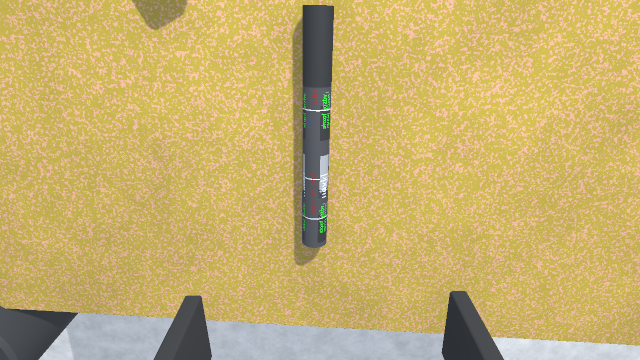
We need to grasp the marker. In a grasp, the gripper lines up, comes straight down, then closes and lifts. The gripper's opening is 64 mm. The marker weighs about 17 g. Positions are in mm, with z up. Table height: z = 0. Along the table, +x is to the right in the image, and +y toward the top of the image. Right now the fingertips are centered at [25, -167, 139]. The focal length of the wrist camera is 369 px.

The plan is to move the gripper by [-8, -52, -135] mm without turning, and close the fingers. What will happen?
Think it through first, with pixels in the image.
Open fingertips: [261, 235] and [358, 233]
Their height above the table: 4 mm
Way in: clear.
The fingers overlap it by 12 mm from their tips.
Width at the pads: 16 mm
Once gripped, the pads press on it head-on.
Weight: about 17 g
Center of mass: [316, 137], 65 mm horizontally from the middle of where it's gripped
The pads can hold that.
Answer: It's held firmly, and lifts cleanly.

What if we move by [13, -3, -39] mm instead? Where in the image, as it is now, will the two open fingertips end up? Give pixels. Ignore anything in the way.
[274, 253] and [446, 250]

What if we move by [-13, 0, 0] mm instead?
[159, 324] and [395, 320]
